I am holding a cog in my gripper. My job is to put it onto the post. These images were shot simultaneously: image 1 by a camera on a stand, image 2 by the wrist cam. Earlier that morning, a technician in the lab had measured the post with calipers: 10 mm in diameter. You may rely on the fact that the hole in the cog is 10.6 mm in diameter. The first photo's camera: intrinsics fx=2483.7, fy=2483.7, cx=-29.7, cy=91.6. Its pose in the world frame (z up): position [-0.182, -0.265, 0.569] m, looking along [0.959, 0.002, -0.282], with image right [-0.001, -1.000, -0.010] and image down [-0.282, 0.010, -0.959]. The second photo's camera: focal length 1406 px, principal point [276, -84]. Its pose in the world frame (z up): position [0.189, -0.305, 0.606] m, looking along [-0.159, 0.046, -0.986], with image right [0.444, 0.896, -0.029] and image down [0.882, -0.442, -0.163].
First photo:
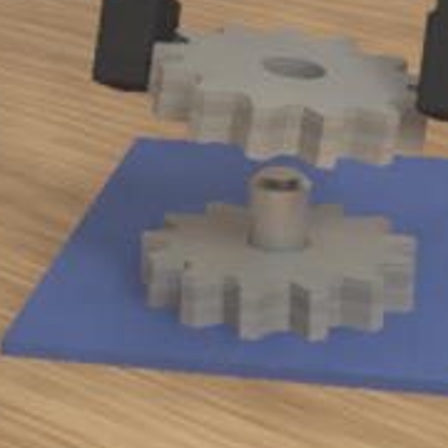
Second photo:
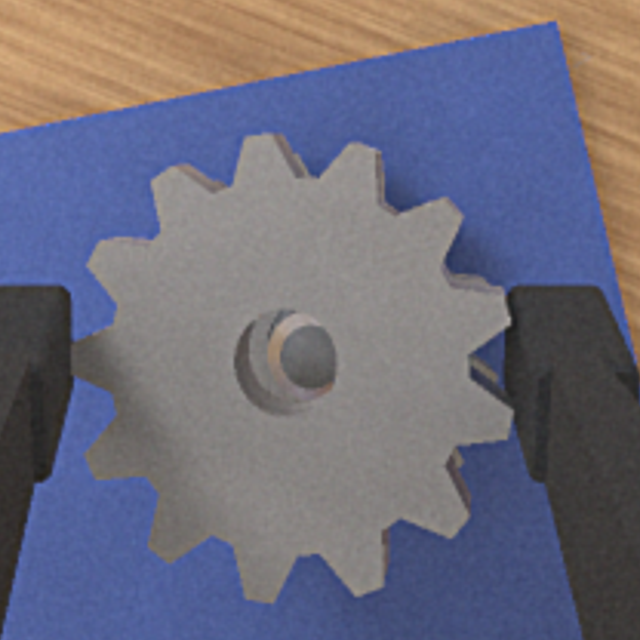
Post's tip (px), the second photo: [311, 356]

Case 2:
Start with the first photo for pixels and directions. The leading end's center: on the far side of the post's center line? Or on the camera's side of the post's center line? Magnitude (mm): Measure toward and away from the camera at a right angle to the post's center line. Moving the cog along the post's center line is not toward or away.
Camera's side, 2 mm

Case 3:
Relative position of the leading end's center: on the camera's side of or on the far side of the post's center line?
Camera's side
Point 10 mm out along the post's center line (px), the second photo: [310, 370]
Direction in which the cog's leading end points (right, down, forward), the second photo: [0.15, 0.16, 0.98]
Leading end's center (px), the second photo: [297, 350]
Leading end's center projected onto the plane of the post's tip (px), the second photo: [298, 337]
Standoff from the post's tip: 11 mm
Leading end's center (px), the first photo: [285, 116]

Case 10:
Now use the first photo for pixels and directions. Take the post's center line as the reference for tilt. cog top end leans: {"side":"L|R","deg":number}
{"side":"R","deg":7}

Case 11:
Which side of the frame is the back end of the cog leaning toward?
Right
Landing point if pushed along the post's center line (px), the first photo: [284, 178]
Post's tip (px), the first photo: [280, 173]
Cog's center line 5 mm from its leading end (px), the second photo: [290, 357]

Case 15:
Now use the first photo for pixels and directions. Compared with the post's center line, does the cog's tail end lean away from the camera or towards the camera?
Towards

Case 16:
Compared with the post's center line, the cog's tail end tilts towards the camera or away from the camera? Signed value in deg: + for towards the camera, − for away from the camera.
2
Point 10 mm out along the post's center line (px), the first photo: [282, 115]
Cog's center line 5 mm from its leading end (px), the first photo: [290, 88]

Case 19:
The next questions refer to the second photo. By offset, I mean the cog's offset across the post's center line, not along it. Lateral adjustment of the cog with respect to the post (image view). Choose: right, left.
Right

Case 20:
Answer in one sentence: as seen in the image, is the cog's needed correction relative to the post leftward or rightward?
Its needed correction is rightward.
